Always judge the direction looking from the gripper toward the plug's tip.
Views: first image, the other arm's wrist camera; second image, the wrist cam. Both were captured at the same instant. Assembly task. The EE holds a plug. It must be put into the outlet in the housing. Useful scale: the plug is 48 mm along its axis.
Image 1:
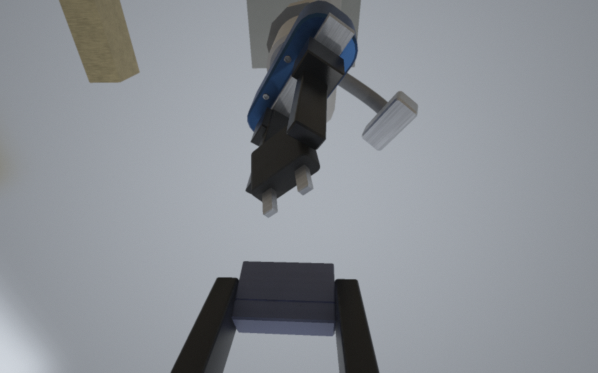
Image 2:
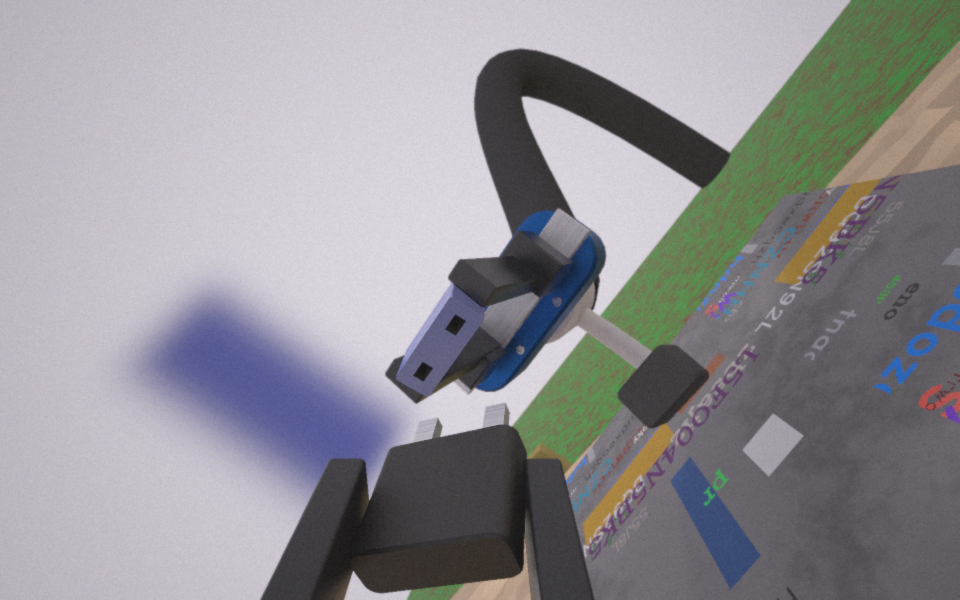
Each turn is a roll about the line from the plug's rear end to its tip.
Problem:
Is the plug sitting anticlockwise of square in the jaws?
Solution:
yes
